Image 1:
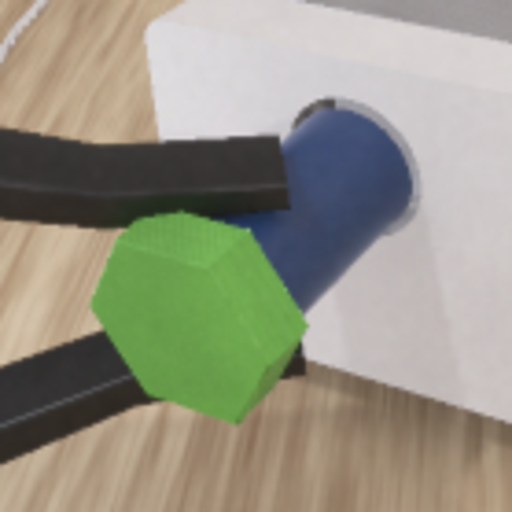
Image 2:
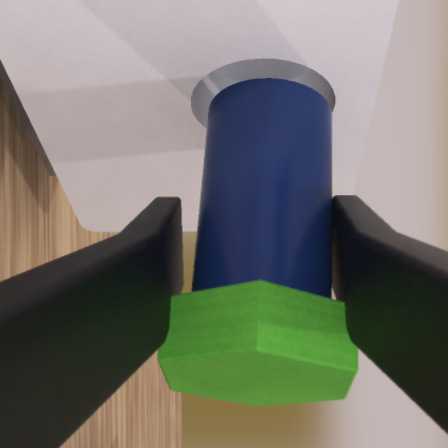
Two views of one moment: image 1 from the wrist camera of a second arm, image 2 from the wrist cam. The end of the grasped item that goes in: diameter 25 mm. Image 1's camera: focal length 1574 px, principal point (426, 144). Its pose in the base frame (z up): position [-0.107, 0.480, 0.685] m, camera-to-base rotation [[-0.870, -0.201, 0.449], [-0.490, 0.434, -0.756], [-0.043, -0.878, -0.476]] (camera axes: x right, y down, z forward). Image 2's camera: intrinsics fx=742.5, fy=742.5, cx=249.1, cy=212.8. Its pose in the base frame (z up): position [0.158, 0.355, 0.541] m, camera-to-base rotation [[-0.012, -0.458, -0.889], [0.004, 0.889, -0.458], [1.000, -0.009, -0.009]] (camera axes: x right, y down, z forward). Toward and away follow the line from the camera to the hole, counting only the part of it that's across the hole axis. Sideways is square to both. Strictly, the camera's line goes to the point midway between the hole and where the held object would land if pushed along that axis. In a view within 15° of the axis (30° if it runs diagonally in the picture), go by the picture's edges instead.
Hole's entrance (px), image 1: (353, 168)
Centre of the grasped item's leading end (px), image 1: (353, 167)
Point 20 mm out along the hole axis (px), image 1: (294, 219)
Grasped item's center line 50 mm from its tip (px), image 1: (191, 320)
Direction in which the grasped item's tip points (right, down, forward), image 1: [0.49, -0.48, 0.73]
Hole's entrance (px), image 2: (262, 104)
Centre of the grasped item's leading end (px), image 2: (270, 116)
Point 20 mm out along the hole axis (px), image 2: (264, 191)
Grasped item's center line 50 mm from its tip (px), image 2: (258, 358)
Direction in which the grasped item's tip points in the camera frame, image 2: [0.05, -0.89, 0.46]
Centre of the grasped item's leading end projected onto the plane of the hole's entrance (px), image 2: (270, 108)
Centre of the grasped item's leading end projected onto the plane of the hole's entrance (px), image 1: (359, 163)
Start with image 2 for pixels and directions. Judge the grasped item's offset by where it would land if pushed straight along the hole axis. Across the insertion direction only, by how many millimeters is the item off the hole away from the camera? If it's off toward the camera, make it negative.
+1.3 mm
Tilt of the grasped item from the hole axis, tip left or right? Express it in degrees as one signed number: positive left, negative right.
-3
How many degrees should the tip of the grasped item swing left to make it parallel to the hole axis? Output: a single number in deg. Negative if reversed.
3
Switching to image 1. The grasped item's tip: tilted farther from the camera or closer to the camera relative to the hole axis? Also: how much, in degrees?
Closer, 2°
